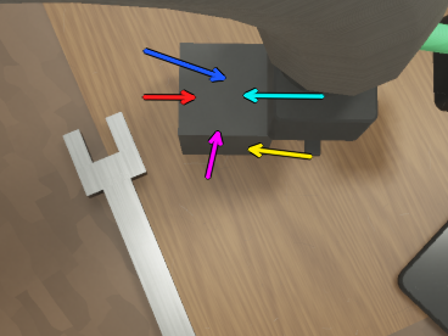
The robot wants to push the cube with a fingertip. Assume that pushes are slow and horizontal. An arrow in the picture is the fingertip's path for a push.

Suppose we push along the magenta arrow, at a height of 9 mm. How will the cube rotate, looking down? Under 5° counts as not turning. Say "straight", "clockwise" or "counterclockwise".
straight
